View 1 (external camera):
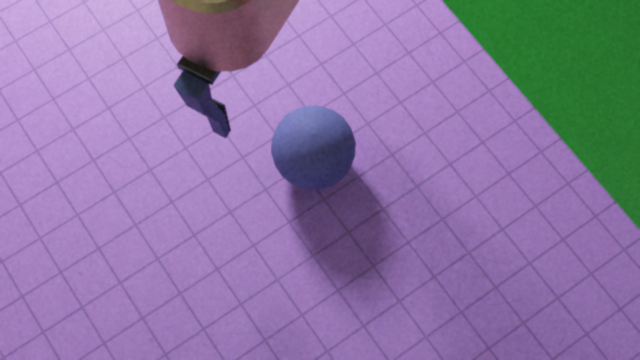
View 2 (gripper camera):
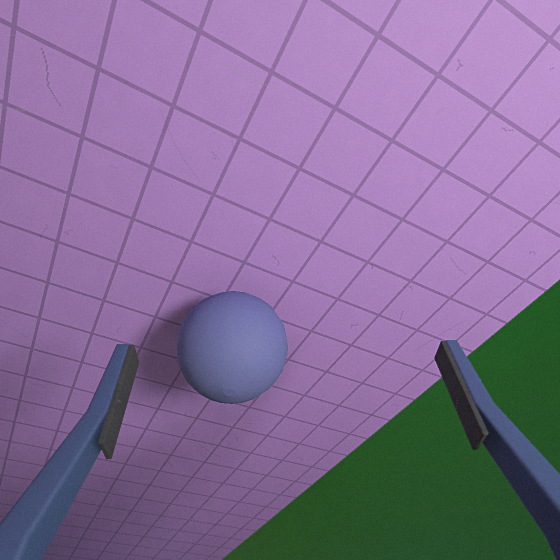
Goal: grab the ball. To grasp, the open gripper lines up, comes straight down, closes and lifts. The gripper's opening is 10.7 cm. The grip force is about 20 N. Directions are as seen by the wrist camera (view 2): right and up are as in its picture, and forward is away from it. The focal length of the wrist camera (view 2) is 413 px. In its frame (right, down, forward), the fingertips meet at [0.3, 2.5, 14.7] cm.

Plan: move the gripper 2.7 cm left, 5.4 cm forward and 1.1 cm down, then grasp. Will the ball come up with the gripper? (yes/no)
yes

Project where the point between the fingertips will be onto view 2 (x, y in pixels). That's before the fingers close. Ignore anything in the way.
[230, 353]

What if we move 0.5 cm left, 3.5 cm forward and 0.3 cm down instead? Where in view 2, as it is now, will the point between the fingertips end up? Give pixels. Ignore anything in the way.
[276, 343]

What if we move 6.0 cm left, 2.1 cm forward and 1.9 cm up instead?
[139, 294]

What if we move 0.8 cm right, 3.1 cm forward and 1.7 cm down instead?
[306, 379]

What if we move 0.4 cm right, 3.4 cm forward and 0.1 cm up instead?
[296, 334]

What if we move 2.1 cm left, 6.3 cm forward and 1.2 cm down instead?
[244, 353]

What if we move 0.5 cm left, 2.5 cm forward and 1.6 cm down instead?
[275, 379]

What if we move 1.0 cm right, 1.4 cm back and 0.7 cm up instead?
[323, 336]

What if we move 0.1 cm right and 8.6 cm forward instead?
[287, 324]
